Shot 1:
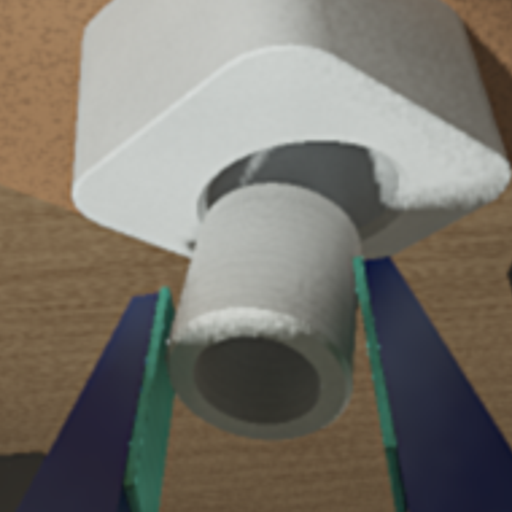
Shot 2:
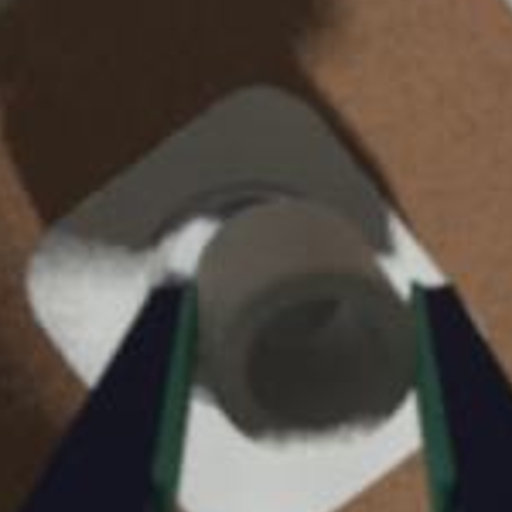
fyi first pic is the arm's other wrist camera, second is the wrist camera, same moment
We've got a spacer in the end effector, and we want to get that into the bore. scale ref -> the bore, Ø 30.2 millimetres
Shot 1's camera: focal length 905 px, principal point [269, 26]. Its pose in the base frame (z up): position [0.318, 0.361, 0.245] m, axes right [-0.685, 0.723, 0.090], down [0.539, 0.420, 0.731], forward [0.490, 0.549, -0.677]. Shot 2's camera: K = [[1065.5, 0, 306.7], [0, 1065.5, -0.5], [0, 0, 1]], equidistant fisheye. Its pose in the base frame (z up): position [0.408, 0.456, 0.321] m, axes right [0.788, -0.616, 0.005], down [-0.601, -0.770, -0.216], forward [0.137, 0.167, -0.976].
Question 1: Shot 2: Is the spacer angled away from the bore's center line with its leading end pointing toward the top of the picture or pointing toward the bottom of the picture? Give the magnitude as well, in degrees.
up, 19°

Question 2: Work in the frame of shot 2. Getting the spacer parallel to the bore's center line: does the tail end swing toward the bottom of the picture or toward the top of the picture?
up

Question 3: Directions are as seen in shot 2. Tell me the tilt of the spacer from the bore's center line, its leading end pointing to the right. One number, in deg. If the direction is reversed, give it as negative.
-10

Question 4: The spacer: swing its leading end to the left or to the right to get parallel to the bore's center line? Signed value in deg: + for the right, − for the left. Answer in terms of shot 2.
10

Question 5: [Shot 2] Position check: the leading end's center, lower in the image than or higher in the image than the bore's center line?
higher
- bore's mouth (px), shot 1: [303, 203]
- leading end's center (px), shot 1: [280, 247]
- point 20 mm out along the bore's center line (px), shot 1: [320, 327]
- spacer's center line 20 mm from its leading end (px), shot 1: [261, 353]
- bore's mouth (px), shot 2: [251, 298]
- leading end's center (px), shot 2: [284, 286]
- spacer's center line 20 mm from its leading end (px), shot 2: [310, 349]
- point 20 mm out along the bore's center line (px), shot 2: [244, 308]
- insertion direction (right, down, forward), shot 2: [-0.01, 0.22, 0.98]
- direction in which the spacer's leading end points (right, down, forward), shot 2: [-0.18, -0.12, 0.98]
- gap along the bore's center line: 5.6 mm
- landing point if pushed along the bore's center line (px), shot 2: [284, 284]
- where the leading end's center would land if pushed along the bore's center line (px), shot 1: [276, 214]
